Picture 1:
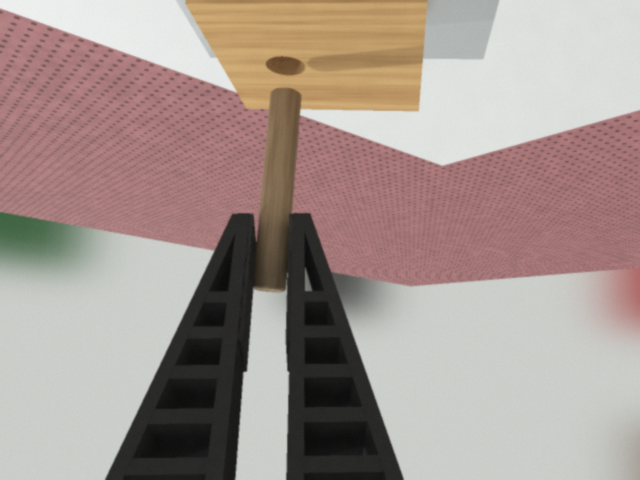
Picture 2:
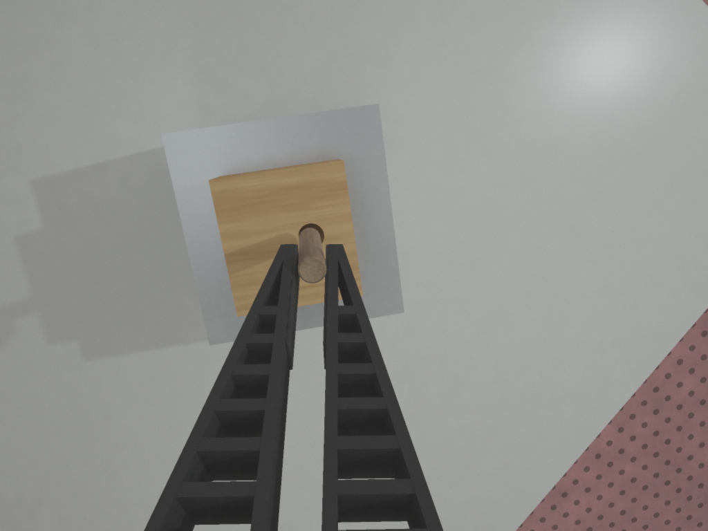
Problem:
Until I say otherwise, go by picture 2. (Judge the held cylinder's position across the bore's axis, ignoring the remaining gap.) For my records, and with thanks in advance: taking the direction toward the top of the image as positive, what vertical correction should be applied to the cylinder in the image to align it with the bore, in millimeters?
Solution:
-0.7 mm
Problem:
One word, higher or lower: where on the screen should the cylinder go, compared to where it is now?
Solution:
lower
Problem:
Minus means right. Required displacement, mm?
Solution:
-0.7 mm
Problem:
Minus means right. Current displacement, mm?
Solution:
0.7 mm
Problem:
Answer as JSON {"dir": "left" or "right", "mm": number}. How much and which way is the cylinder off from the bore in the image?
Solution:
{"dir": "left", "mm": 0.7}
